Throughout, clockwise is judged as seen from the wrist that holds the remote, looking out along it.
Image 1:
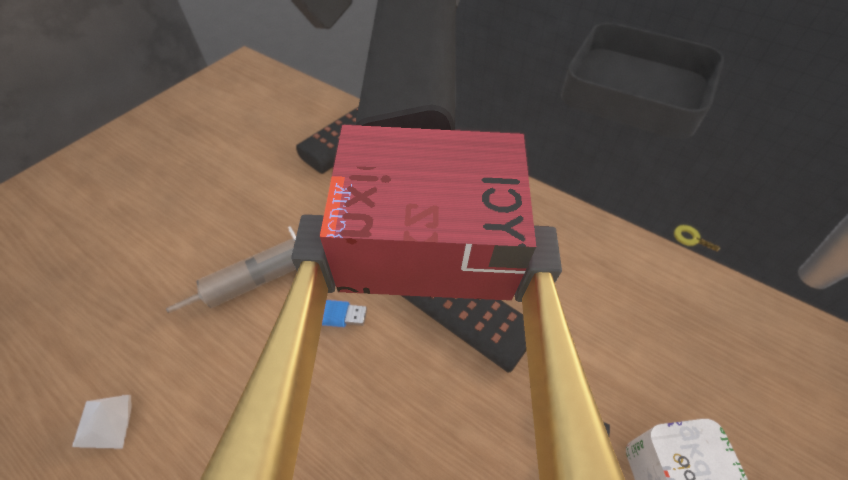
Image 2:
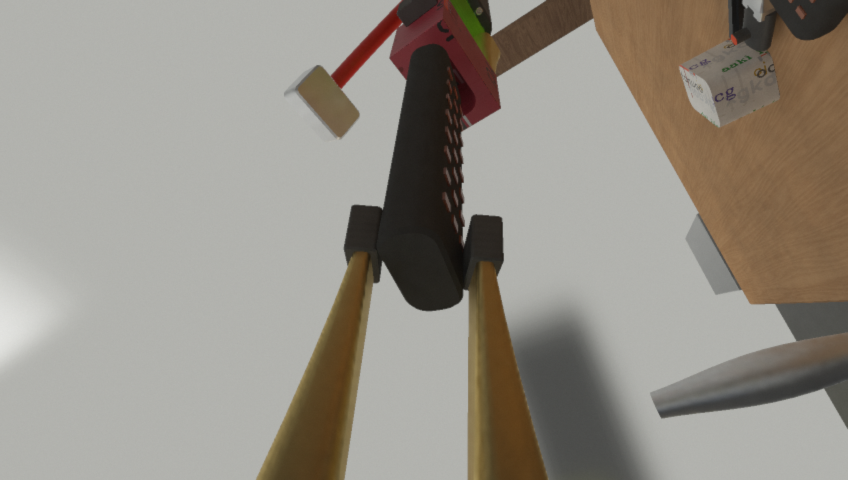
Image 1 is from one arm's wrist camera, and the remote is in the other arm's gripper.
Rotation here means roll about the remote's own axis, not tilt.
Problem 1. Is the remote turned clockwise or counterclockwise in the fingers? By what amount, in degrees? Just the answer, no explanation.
counterclockwise, 22°
